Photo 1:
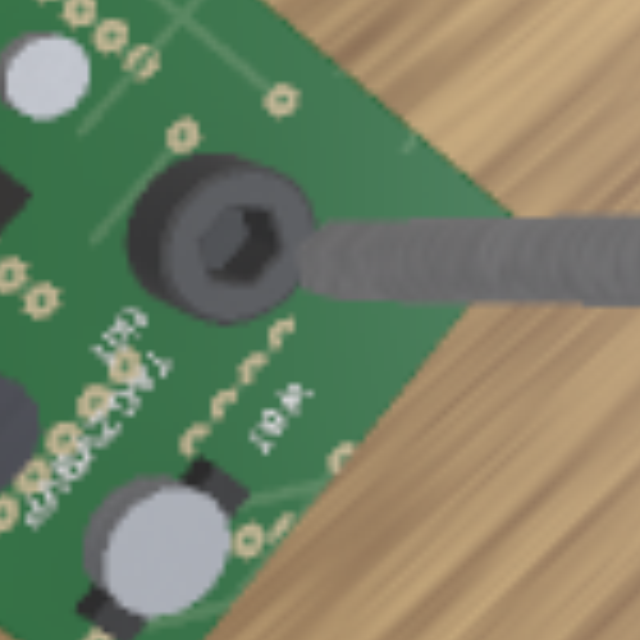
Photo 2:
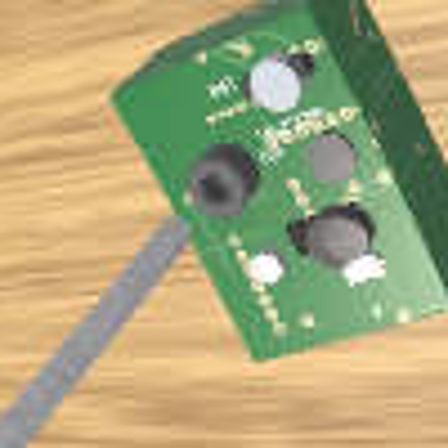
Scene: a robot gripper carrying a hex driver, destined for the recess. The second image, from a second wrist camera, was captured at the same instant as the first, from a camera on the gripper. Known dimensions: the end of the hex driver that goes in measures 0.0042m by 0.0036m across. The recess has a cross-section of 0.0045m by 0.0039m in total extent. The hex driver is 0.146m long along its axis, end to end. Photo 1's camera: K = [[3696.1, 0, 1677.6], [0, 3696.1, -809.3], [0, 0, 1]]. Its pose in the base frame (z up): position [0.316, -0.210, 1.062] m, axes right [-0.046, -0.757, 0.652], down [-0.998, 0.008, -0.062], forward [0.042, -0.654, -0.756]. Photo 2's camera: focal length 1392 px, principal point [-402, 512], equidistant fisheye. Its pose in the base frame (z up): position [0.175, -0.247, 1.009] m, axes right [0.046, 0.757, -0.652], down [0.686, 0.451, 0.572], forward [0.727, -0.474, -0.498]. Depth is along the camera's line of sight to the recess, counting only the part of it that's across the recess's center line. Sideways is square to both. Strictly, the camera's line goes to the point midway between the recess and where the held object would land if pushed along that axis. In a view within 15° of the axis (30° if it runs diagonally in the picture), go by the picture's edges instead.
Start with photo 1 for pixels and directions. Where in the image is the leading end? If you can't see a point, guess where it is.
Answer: [330, 260]
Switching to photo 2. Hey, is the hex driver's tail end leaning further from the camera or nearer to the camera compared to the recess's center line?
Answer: further
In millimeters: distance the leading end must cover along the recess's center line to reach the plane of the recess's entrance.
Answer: 11 mm
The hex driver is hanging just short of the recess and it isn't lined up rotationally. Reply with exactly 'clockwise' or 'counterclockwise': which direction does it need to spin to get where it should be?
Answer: counterclockwise
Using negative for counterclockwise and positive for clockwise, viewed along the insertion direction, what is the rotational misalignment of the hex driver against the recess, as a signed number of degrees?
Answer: +10°
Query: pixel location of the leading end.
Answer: [178, 228]
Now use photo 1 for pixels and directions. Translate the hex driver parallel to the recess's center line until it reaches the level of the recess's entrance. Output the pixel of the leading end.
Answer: [255, 229]
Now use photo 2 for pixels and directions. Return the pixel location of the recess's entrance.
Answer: [215, 190]
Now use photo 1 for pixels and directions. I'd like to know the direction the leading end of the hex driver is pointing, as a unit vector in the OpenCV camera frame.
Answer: [-0.67, 0.21, 0.71]
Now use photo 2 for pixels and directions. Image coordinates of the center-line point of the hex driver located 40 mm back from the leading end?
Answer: [18, 425]
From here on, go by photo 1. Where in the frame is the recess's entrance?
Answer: [241, 246]
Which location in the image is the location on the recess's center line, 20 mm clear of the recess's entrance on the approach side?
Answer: [380, 305]
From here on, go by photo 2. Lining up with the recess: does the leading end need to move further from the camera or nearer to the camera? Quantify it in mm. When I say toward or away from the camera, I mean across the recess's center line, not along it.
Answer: nearer, 1 mm
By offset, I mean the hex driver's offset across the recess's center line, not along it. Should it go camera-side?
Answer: Yes.
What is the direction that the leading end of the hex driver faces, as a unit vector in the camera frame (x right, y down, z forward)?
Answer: [0.67, -0.65, 0.37]
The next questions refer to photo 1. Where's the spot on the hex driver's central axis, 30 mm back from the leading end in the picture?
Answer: [586, 260]
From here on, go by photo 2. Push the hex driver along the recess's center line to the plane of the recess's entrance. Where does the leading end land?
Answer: [209, 192]
